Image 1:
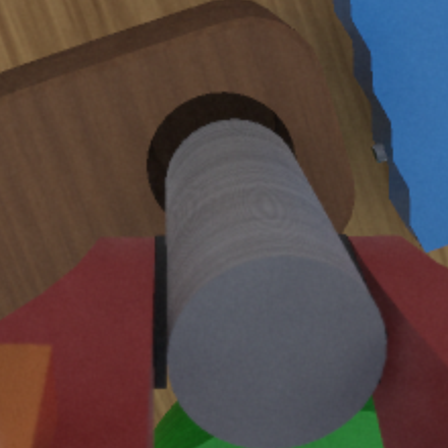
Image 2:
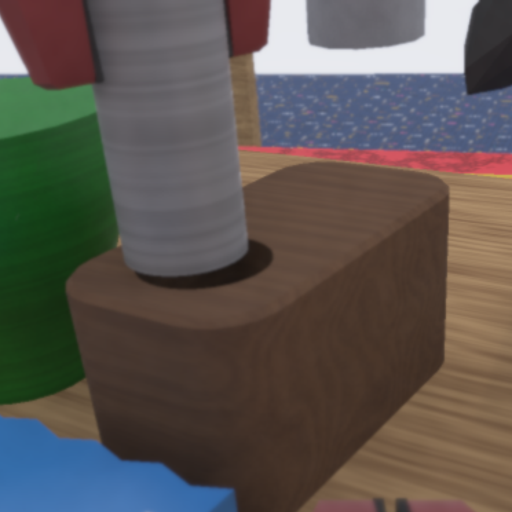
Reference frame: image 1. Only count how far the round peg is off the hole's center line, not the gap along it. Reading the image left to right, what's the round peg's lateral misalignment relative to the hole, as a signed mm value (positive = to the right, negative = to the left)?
+1 mm
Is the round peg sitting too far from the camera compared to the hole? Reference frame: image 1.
Yes
